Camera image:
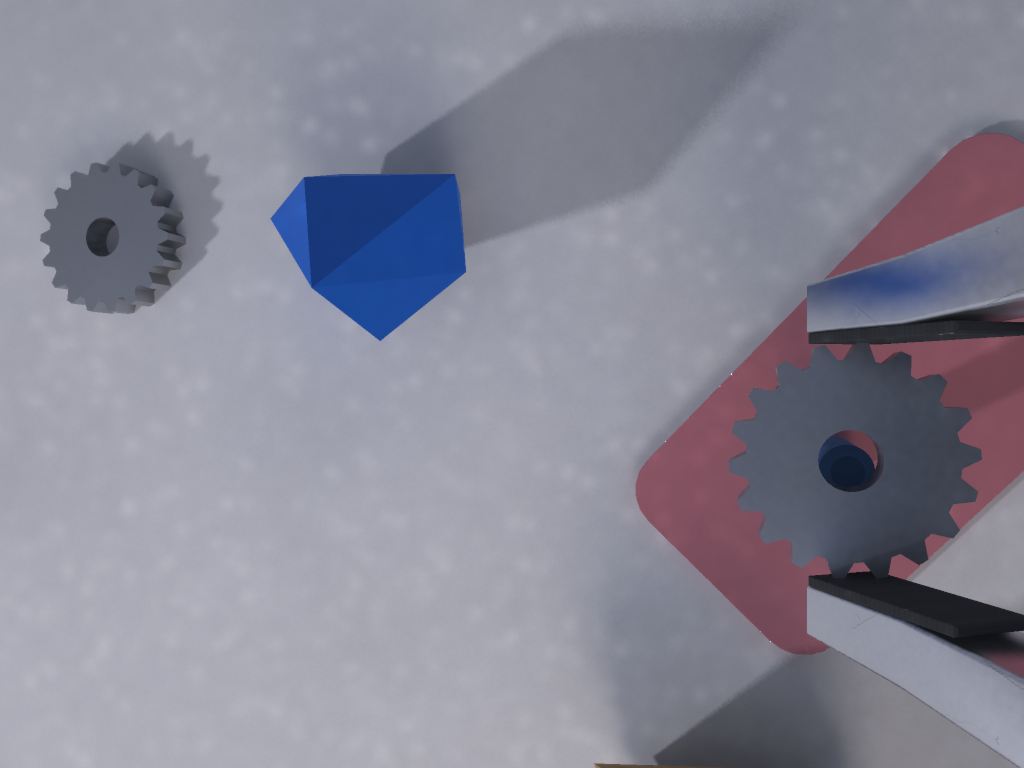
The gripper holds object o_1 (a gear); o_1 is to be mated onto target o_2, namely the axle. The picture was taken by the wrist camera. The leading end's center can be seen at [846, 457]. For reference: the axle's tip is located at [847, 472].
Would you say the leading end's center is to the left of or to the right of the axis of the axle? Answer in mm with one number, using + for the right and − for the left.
-1

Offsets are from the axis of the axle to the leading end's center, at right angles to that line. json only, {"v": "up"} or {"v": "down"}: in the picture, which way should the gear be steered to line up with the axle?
{"v": "down"}

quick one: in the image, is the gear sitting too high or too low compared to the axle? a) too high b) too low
a

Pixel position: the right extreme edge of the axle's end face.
[865, 472]

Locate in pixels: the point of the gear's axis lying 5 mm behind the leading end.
[849, 459]

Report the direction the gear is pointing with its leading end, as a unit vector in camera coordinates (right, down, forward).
[0.26, 0.00, 0.97]

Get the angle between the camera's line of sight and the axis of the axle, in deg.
8

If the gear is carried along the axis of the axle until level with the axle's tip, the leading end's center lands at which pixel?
[844, 456]

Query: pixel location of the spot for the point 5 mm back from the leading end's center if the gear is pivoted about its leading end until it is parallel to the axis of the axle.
[849, 459]
